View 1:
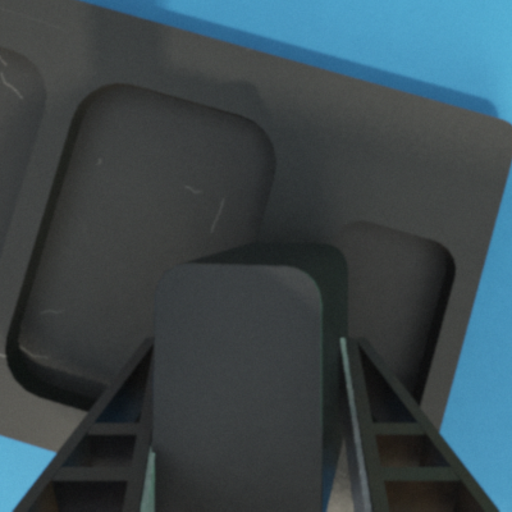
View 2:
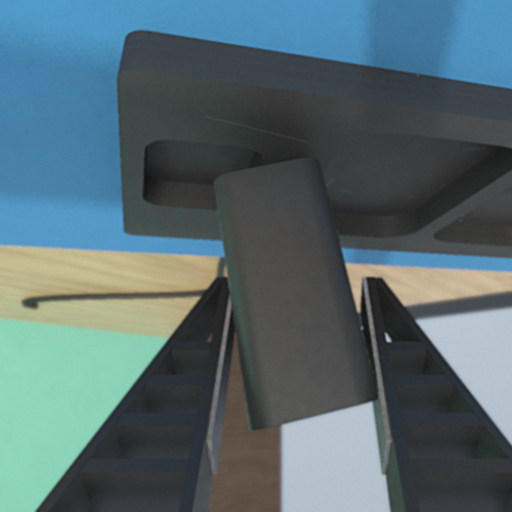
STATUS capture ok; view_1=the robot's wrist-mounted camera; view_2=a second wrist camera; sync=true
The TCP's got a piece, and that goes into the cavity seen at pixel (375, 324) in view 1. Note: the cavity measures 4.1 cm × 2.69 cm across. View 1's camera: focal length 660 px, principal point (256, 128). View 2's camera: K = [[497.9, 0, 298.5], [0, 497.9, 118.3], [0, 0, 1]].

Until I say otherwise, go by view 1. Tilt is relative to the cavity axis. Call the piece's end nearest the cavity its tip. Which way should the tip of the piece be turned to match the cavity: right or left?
Left
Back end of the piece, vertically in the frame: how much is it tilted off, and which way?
3.0°, up
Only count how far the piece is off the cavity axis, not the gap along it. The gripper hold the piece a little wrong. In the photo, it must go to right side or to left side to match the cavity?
Right side
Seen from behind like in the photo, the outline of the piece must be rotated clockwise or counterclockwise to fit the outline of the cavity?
clockwise
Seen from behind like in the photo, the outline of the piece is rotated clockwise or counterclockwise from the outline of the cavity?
counterclockwise
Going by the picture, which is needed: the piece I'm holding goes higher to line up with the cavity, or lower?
higher
